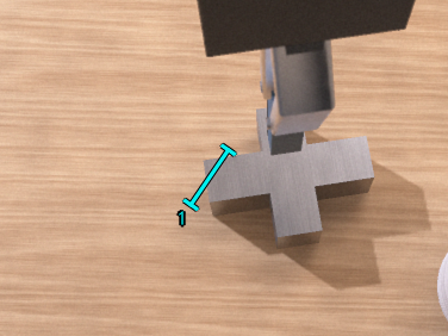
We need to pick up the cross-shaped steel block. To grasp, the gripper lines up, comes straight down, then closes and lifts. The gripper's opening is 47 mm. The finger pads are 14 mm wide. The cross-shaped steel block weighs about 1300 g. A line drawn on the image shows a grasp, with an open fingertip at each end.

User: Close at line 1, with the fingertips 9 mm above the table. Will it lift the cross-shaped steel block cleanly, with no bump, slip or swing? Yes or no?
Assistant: No
